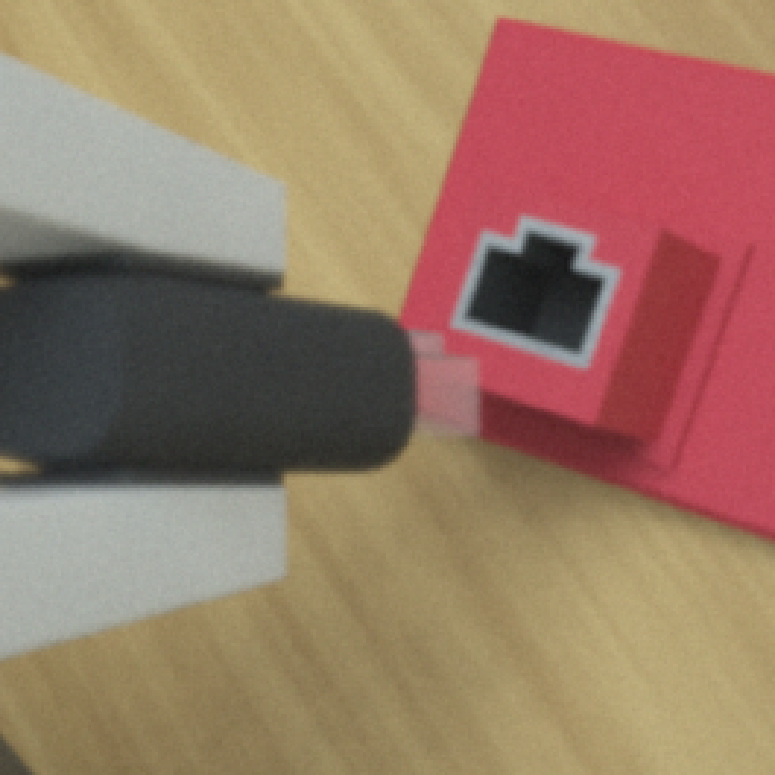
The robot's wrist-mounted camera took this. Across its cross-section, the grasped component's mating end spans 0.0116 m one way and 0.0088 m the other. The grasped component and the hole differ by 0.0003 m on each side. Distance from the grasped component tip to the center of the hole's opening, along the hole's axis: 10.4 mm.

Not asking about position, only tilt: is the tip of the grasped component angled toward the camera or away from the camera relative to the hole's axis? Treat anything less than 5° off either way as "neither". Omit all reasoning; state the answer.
neither
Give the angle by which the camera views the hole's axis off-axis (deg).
26°
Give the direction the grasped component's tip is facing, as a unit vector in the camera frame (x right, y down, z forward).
[0.59, 0.00, 0.81]
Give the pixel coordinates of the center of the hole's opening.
(533, 298)
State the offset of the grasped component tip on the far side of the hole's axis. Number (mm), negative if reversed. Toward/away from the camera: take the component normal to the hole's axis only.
2.4
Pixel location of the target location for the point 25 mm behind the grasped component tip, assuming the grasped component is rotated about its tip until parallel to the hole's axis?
(269, 362)
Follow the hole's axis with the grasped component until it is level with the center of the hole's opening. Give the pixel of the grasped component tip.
(471, 411)
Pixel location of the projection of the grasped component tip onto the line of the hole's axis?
(484, 280)
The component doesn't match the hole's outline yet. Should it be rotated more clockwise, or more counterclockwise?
It should be rotated more clockwise.
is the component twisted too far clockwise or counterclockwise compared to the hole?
counterclockwise
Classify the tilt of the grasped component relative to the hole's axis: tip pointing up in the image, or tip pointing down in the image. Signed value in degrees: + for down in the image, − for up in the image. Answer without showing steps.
-4
